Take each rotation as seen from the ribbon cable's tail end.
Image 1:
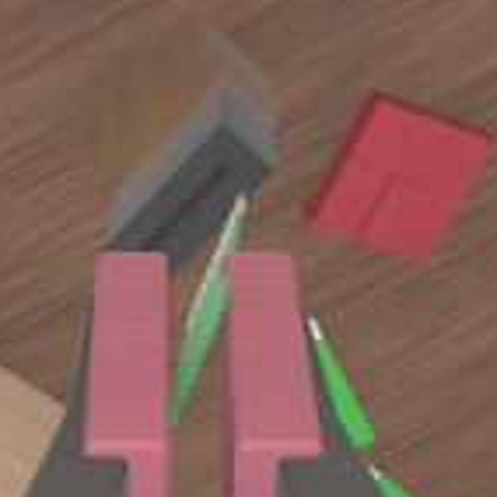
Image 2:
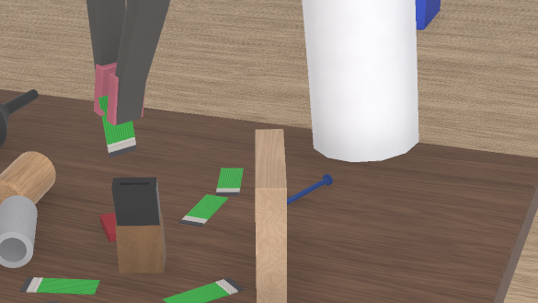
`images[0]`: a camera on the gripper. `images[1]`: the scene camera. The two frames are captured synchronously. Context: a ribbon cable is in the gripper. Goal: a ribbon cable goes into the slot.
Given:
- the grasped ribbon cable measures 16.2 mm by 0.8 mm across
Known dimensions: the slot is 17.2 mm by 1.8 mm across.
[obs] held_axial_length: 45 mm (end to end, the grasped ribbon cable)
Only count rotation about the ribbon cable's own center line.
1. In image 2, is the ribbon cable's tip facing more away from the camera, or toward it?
Away
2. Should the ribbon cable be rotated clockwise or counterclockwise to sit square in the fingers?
Counterclockwise
